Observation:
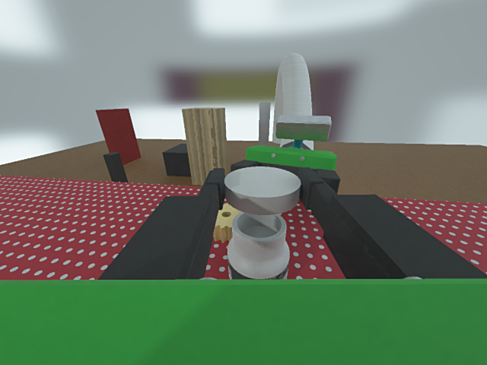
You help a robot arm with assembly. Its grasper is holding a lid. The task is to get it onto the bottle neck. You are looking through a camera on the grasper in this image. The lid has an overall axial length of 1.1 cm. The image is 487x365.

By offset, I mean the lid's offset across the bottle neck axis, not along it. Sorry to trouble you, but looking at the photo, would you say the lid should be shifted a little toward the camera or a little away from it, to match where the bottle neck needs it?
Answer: away
